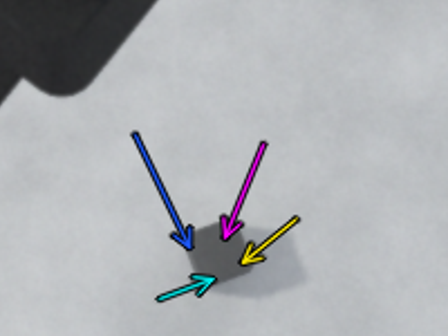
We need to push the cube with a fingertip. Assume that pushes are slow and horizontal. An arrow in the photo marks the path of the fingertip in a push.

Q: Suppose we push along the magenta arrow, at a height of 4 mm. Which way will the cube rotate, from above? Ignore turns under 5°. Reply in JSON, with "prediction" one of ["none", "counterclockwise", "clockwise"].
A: {"prediction": "none"}
